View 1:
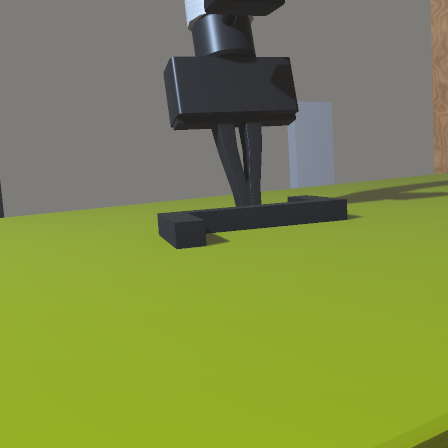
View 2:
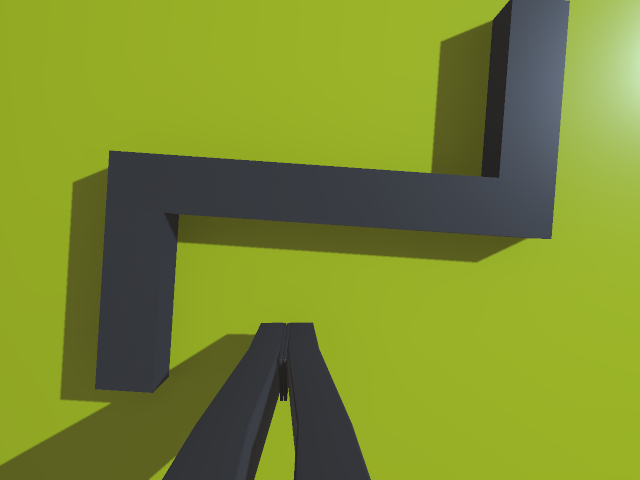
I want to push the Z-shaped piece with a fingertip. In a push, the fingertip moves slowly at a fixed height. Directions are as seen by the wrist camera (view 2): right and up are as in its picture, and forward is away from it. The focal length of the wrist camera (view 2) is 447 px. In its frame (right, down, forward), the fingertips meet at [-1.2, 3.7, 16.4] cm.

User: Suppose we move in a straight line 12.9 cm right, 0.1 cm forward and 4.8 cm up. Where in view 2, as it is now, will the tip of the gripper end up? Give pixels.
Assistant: [636, 209]

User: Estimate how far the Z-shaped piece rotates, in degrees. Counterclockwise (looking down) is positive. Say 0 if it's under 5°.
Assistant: 0
